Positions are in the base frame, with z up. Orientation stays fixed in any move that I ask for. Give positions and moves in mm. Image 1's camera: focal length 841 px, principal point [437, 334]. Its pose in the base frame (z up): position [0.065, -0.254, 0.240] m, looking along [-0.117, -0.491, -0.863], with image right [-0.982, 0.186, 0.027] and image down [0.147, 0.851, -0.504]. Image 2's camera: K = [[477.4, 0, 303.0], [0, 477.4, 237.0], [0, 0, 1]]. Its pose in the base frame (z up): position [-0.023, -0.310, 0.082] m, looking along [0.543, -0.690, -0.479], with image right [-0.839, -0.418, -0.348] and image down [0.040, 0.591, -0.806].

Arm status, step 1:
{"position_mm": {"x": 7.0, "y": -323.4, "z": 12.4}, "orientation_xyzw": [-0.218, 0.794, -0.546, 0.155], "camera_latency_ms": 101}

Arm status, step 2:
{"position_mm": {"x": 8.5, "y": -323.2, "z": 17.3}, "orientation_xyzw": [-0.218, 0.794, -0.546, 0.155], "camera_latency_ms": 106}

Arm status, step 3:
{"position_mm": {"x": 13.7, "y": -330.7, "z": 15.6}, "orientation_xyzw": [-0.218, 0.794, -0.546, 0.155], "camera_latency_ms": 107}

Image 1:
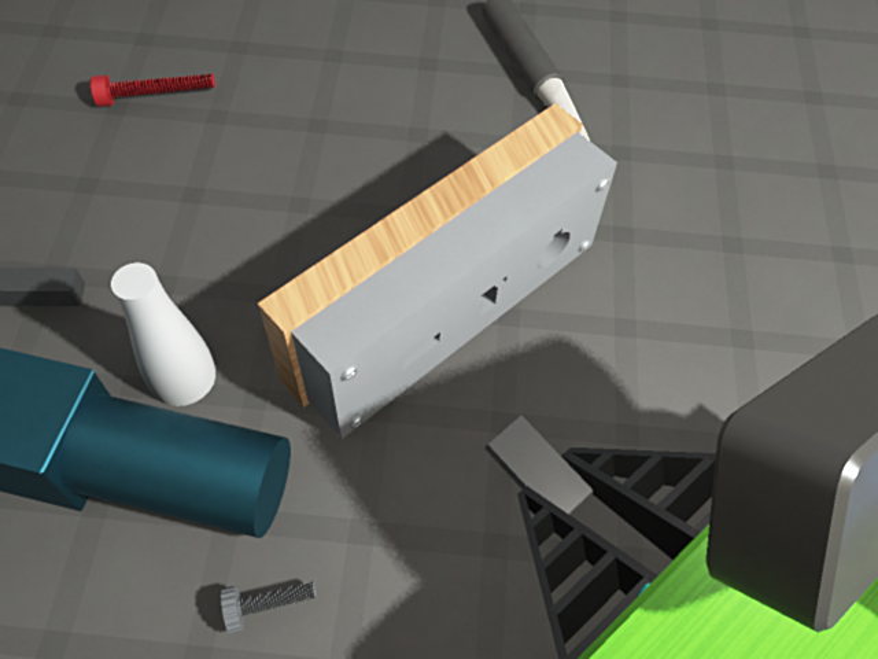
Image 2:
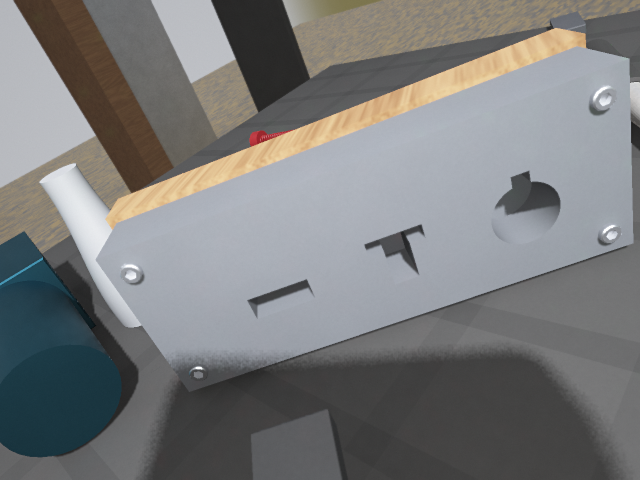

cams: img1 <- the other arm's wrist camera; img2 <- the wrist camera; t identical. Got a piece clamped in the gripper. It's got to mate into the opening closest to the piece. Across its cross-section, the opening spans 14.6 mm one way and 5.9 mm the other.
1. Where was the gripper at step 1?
{"x": 7.0, "y": -323.4, "z": 12.4}
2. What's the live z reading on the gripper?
15.6 mm
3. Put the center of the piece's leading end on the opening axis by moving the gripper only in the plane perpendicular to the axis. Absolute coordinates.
{"x": 14.1, "y": -330.5, "z": 16.7}
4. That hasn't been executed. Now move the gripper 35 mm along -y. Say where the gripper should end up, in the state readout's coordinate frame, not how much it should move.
{"x": 13.7, "y": -365.7, "z": 15.6}
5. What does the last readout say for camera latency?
107 ms
